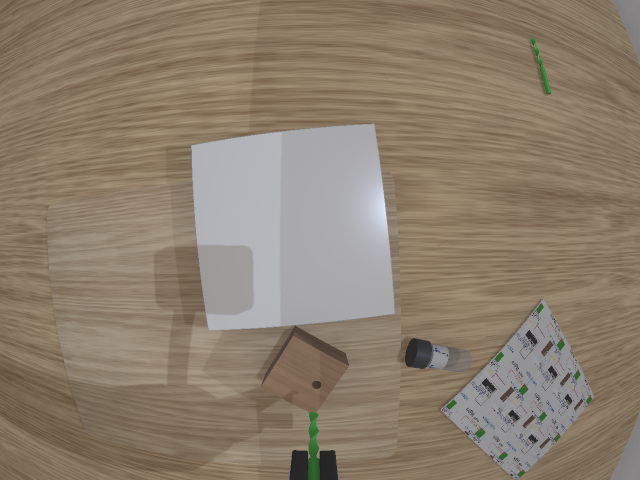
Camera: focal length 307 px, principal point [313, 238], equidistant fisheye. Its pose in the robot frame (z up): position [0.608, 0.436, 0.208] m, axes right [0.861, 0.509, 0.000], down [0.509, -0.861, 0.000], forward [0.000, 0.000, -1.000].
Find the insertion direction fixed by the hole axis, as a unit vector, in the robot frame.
[0.00, 0.00, -1.00]
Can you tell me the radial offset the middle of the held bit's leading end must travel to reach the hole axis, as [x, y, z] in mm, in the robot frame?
[1.8, 0.3, 0.0]
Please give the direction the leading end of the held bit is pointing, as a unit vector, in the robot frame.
[-0.06, 0.10, -0.99]
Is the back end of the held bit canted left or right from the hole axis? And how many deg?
0 degrees
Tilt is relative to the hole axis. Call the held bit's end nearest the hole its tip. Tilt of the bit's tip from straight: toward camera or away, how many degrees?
Toward, 7°
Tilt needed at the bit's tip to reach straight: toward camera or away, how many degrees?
Away, 7°
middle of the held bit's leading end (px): [313, 413]
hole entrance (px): [316, 384]
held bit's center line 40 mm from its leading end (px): [313, 467]
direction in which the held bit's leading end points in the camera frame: [0.00, -0.12, 0.99]
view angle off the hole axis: 27 degrees
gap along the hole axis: 37 mm
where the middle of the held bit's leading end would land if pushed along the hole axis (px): [313, 384]
